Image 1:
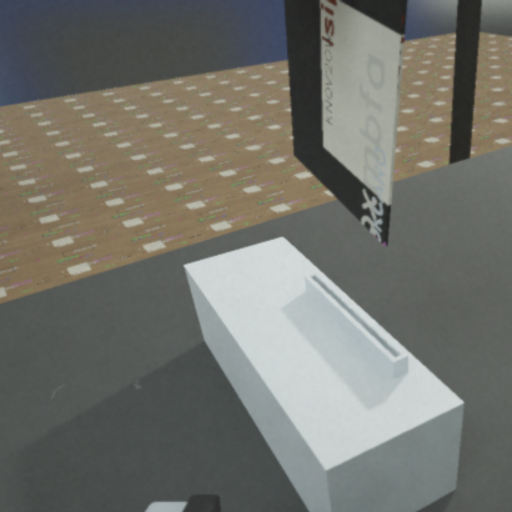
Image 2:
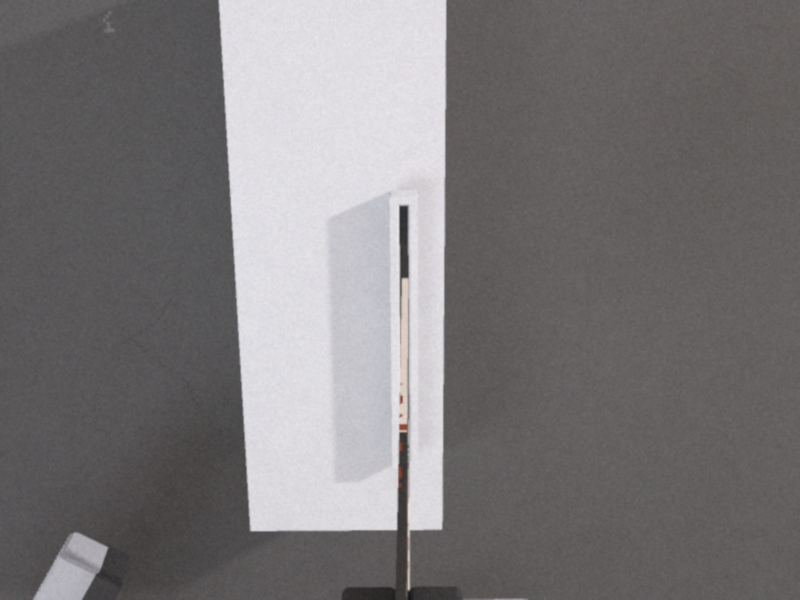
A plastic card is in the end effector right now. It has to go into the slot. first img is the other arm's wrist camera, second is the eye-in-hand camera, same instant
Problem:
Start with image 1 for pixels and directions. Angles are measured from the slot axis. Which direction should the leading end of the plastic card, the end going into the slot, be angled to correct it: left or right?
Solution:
right

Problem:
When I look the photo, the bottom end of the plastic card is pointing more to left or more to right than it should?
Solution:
left

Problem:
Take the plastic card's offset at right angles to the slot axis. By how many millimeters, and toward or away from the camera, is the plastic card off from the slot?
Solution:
4.0 mm away from the camera.

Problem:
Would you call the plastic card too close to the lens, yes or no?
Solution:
No

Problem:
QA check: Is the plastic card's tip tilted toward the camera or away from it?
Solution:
The tip is tilted 9° away from the camera.

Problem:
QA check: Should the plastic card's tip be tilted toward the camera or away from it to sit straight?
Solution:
The tip should be tilted 9° toward the camera.

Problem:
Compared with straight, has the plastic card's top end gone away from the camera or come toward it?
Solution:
Toward

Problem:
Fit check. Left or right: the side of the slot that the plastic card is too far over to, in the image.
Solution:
Left

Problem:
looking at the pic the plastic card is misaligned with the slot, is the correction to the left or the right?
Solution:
to the right
